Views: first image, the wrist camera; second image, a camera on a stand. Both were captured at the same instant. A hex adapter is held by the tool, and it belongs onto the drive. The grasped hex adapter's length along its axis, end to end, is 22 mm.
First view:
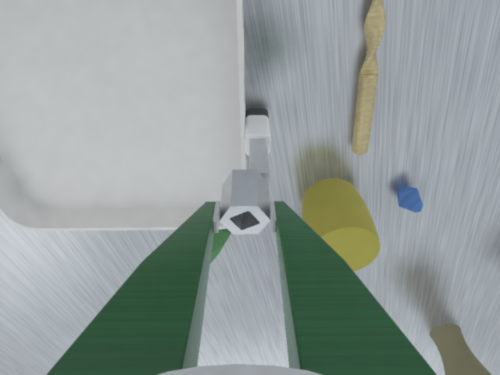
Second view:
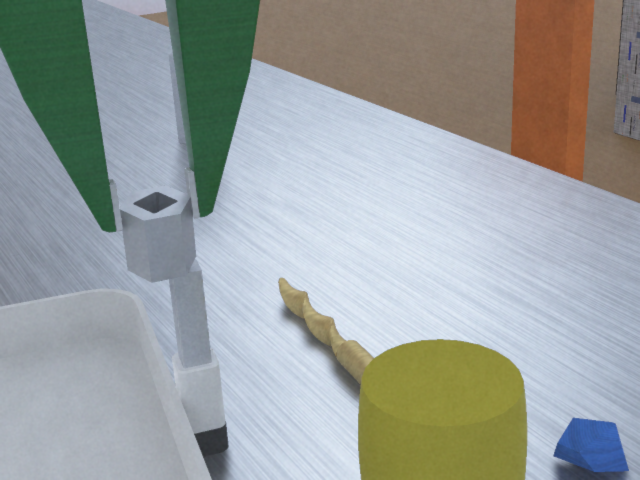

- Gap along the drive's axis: 2 mm
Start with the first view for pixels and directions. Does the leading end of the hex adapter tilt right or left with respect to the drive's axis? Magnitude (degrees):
Right, 0.3 degrees
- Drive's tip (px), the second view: (184, 267)
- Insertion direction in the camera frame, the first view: [-0.01, -0.61, 0.79]
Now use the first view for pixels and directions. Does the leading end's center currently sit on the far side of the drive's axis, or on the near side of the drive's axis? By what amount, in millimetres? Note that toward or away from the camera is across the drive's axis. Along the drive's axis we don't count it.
0 mm
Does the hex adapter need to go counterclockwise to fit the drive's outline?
No
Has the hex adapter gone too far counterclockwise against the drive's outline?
Yes
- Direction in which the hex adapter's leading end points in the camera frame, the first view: [0.00, -0.72, 0.70]
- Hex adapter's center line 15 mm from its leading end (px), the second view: (157, 222)
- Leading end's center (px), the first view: (245, 183)
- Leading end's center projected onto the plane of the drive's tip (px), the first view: (245, 180)
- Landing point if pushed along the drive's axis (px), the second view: (163, 270)
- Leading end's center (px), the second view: (162, 264)
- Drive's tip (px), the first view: (259, 181)
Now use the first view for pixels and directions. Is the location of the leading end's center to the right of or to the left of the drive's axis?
Left
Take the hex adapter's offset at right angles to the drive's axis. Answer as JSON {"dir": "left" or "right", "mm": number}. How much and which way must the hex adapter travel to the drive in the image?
{"dir": "right", "mm": 7}
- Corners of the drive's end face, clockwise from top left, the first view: (249, 173), (269, 173), (269, 189), (249, 189)
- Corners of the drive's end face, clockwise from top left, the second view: (166, 263), (195, 258), (202, 270), (171, 275)
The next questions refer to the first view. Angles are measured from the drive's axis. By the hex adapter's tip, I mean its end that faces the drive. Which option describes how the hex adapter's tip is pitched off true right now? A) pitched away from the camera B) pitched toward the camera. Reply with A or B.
B
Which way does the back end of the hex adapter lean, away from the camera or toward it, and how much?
Away from the camera, 8.3 degrees.
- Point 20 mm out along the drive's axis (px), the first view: (260, 209)
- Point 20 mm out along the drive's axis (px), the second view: (177, 207)
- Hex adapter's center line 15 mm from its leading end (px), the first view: (245, 208)
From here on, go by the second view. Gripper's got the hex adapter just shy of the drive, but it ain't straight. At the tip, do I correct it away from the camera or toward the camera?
Toward
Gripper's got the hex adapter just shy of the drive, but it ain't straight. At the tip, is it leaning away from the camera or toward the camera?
Away
